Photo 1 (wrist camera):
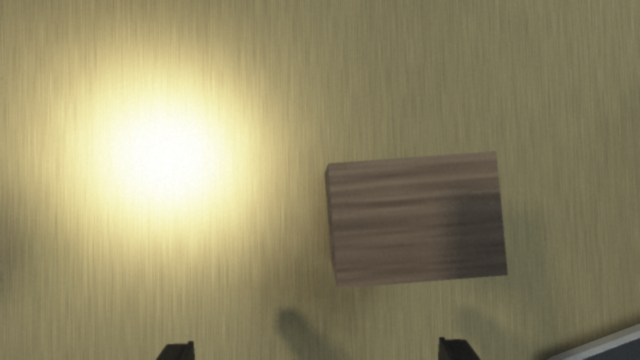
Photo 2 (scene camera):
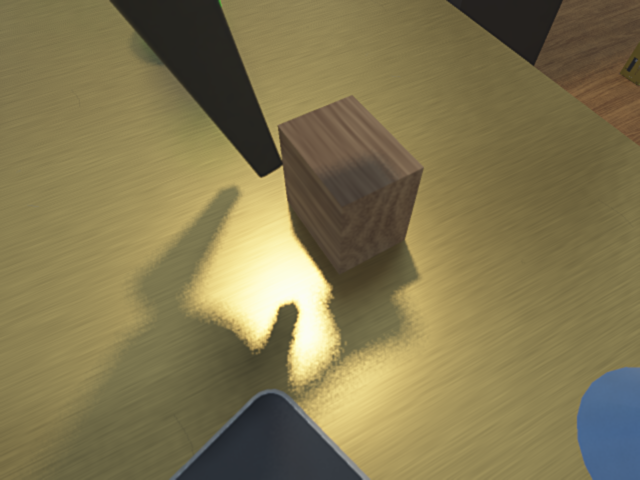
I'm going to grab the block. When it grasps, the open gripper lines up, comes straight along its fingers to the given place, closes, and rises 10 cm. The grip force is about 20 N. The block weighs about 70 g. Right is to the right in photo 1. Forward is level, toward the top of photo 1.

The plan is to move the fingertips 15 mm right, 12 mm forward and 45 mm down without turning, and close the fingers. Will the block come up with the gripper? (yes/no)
no
